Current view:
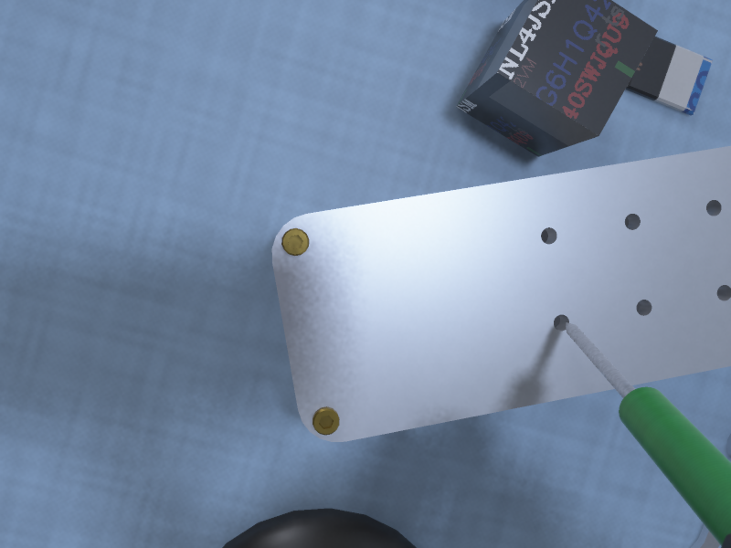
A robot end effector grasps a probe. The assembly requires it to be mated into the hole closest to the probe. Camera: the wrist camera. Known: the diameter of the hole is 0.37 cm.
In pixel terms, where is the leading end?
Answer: (566, 323)
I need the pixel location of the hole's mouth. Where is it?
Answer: (561, 322)
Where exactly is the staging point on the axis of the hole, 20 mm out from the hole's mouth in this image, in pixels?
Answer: (604, 336)
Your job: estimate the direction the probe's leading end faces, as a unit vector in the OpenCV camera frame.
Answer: [-0.03, -0.30, 0.95]
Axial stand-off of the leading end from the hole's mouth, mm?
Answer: 2.8 mm
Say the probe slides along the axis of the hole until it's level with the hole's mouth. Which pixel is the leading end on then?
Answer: (560, 321)
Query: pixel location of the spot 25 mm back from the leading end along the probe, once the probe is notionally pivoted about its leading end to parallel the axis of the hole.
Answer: (624, 341)
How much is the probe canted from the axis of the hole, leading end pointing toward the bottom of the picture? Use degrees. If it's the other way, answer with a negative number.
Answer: -15
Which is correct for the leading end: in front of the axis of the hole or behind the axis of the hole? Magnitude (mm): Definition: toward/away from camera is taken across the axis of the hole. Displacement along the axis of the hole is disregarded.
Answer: 0.2 mm in front
